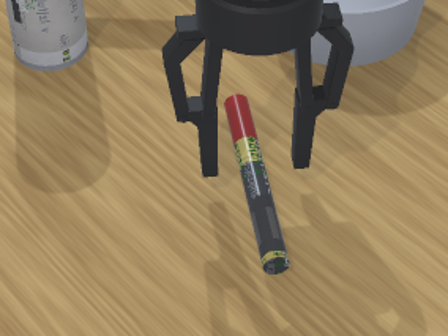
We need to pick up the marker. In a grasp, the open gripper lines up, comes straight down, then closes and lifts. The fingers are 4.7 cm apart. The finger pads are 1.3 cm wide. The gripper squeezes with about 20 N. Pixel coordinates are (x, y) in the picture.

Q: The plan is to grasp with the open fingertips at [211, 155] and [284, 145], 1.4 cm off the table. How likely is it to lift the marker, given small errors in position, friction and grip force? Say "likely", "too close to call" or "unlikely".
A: too close to call
